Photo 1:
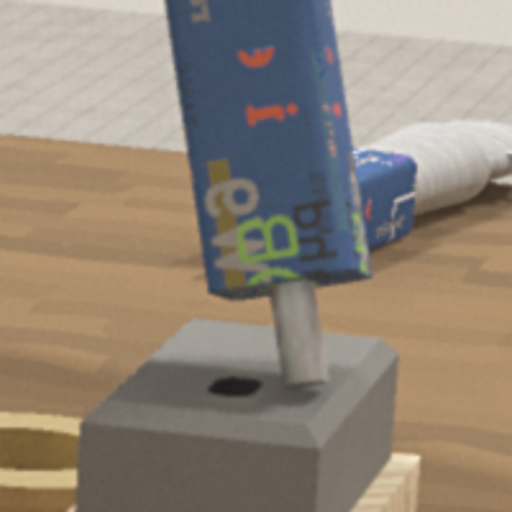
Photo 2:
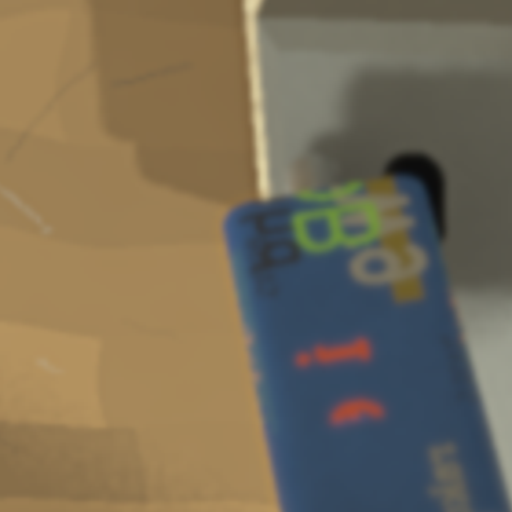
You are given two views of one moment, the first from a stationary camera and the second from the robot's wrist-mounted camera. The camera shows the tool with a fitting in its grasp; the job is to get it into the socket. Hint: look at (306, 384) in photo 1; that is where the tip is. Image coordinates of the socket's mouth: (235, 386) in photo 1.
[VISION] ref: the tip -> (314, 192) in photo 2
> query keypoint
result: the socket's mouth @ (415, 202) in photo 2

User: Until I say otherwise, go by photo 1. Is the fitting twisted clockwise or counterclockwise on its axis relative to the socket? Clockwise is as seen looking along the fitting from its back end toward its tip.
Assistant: Counterclockwise

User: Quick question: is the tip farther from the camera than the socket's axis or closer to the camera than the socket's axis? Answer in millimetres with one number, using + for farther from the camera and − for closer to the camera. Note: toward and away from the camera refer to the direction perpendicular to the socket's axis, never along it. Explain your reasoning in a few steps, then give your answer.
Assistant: Photo 1: tip at (306, 384), socket at (235, 386)
Photo 2: tip at (314, 192), socket at (415, 202)
Let g be the gap along the axis, d the offset away from photo 1's camera, and s the offset to the right in photo 1
s ≈ 5.6 mm
In photo 1 it looks 0.5 mm out along the axis: 0.97 g + 0.23 d = 0.5
In photo 2 it looks 0.7 mm out along the axis: 0.49 g + 0.8 d + 0.33 s = 0.7
Solving: g = 1.0 mm, d = -2.0 mm
Answer: -2.0

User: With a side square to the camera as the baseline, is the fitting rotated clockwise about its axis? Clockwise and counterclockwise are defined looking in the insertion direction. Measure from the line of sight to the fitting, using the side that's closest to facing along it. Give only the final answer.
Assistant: Yes

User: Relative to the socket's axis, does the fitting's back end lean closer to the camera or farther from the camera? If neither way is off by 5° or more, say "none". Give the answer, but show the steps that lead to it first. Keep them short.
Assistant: If it were straight, the fitting would be seen about 77° from end-on
It's seen about 93° from end-on
Its back end leans 93 - 77 = 16° farther from the camera, so its tip points closer to the camera
Answer: Farther

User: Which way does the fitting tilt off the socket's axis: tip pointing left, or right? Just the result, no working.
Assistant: Right

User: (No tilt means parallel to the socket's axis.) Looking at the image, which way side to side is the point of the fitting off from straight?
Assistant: Right
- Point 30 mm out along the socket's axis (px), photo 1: (260, 12)
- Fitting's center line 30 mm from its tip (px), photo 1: (250, 11)
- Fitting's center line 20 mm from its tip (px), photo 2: (371, 429)
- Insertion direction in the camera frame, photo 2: [0.00, -0.59, 0.81]
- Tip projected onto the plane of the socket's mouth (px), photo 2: (317, 183)
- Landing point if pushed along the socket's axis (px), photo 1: (305, 397)

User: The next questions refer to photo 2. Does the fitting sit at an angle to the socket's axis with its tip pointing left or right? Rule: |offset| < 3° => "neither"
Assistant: Left

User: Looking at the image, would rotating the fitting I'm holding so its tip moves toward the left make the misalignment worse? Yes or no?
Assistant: Yes

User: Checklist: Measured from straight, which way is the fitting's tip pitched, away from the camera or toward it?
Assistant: The tip is pitched 10° toward the camera.
